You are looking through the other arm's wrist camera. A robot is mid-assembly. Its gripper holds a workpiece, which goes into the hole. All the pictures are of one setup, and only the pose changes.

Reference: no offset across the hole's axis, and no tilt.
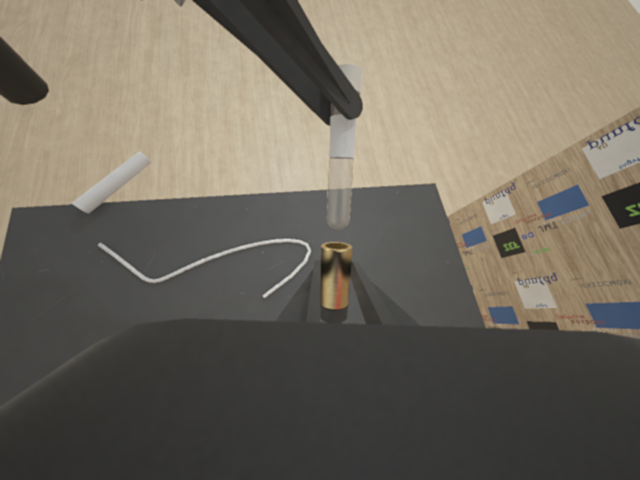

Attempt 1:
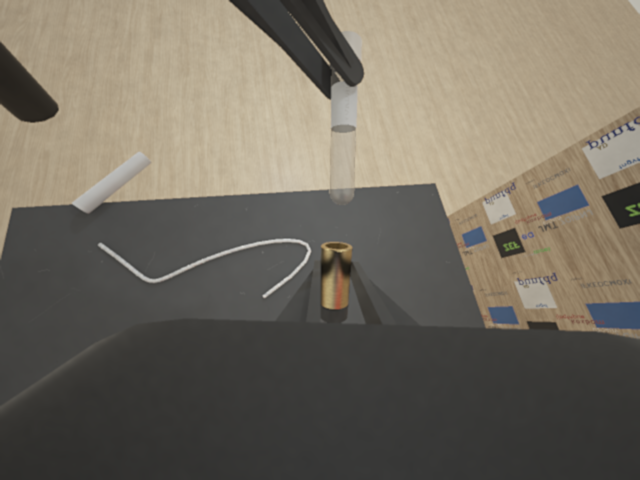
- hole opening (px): (336, 245)
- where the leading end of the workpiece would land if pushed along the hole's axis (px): (339, 248)
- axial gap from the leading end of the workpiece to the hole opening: 24.5 mm

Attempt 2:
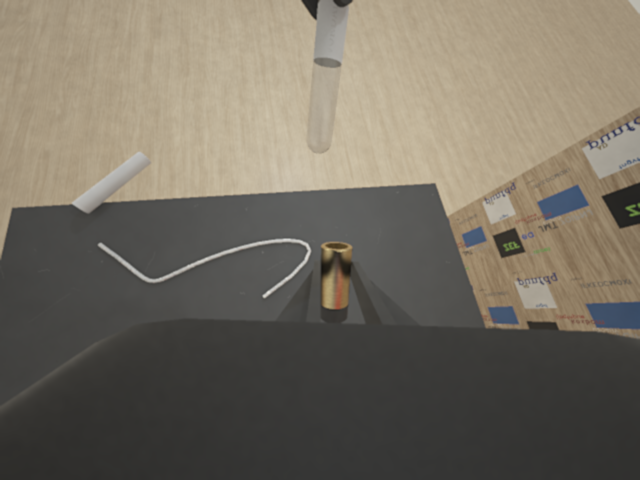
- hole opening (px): (336, 245)
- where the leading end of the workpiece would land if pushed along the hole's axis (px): (315, 246)
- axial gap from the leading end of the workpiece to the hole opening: 50.6 mm

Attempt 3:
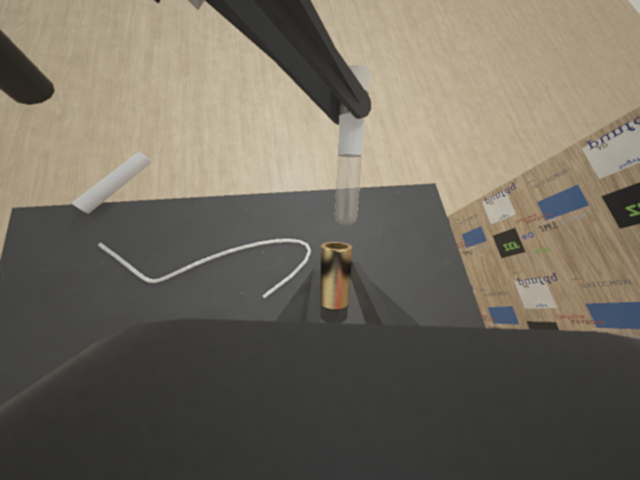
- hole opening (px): (336, 245)
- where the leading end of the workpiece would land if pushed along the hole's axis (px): (344, 244)
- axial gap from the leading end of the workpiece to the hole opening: 11.6 mm

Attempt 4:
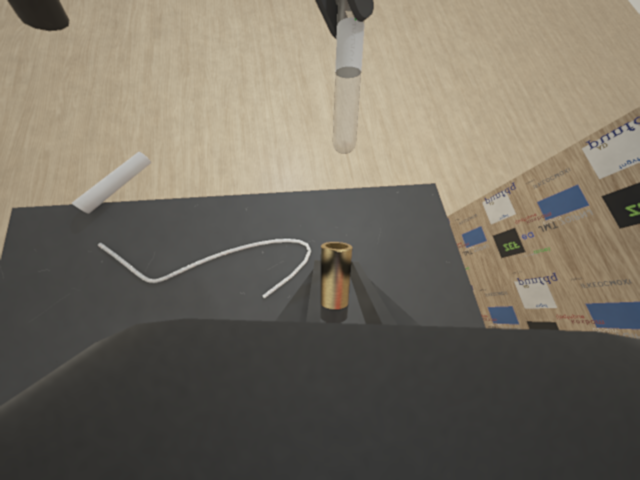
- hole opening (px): (336, 245)
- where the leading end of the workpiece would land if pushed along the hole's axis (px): (338, 243)
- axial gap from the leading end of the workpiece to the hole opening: 51.5 mm

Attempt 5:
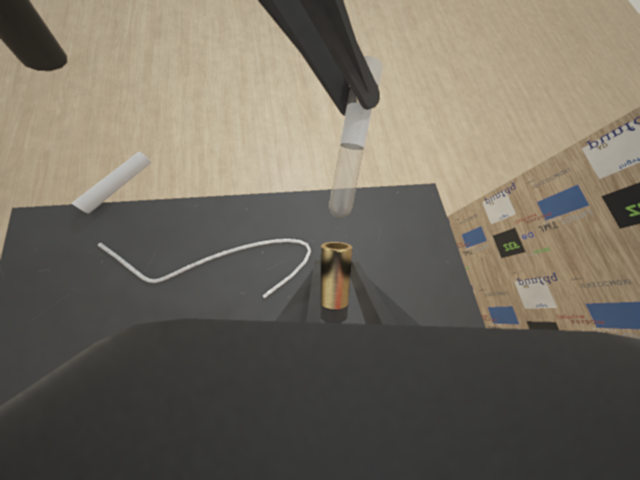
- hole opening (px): (336, 245)
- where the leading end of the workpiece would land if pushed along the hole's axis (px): (336, 245)
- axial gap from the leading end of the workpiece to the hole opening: 16.8 mm
